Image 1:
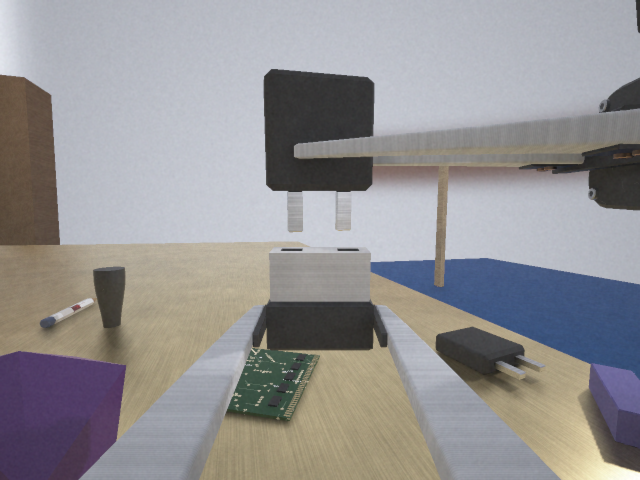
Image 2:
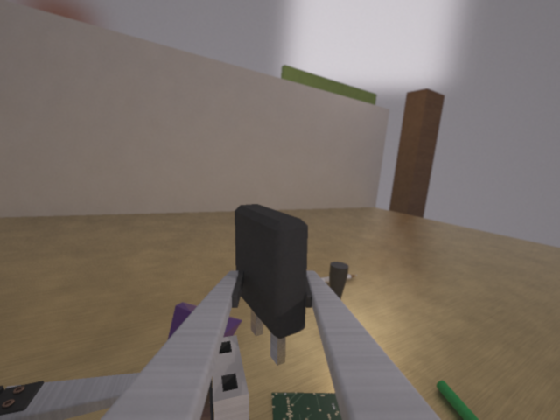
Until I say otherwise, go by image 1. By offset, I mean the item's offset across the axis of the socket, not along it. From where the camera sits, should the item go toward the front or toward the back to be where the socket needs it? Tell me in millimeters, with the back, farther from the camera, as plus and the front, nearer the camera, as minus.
-18.6 mm
